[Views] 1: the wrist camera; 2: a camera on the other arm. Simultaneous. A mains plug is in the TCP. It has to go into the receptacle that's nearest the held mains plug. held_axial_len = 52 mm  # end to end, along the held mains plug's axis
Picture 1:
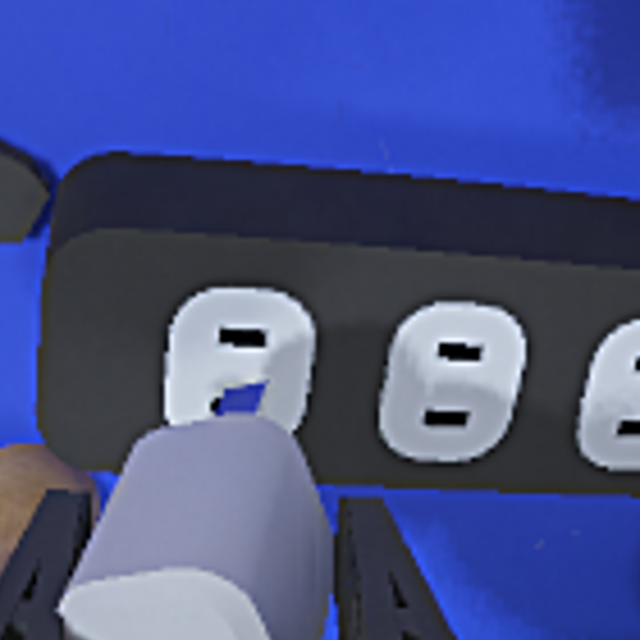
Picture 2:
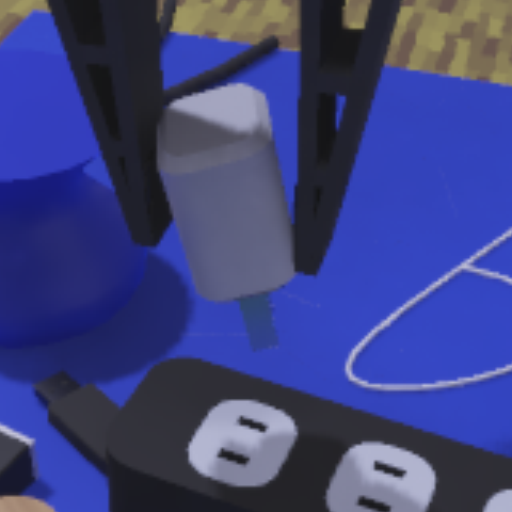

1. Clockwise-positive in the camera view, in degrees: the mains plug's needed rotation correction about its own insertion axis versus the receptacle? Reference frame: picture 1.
26°
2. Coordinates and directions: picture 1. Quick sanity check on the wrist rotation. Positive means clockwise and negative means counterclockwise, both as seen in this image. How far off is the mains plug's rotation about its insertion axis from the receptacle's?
-26°
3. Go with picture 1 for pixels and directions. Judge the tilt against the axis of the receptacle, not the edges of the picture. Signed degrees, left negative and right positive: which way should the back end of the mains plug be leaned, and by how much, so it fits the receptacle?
+16°
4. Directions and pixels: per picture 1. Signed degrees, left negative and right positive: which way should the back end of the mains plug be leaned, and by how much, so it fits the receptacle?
+16°
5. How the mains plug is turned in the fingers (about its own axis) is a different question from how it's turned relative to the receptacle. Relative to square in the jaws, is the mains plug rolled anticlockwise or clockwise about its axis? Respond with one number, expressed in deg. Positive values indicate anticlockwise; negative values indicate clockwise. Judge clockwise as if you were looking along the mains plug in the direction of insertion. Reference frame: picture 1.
22
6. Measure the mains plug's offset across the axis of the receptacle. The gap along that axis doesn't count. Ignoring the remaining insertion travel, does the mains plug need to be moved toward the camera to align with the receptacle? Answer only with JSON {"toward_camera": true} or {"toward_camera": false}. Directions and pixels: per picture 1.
{"toward_camera": false}
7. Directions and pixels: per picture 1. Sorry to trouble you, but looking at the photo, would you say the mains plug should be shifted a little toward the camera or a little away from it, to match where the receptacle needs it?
away
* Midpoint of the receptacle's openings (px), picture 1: [239, 373]
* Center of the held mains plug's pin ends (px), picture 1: [263, 426]
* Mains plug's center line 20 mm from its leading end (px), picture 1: [236, 511]
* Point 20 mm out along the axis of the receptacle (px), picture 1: [250, 434]
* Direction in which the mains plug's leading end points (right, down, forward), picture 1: [0.23, -0.49, 0.84]
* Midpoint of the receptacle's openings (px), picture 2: [243, 440]
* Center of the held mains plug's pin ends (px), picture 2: [263, 330]
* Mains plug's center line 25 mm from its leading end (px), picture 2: [240, 239]
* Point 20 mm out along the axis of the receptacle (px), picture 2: [248, 381]
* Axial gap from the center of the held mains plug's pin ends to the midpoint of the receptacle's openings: 30 mm
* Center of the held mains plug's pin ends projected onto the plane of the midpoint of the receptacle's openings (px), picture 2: [253, 422]
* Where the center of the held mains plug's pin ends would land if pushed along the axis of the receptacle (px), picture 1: [244, 334]
